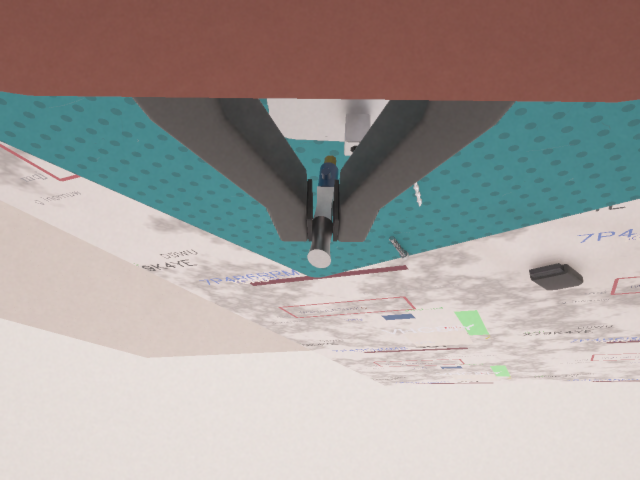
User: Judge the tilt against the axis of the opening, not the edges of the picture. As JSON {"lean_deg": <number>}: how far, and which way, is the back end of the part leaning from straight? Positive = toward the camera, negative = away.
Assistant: {"lean_deg": 7}
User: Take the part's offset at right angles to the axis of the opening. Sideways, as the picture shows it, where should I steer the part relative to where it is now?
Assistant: Further right
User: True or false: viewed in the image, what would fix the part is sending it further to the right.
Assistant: True
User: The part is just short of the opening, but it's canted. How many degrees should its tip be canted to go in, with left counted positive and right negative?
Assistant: +3°
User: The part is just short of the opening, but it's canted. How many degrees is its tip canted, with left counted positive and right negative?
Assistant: -3°
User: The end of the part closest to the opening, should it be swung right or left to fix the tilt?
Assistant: It should be swung left.
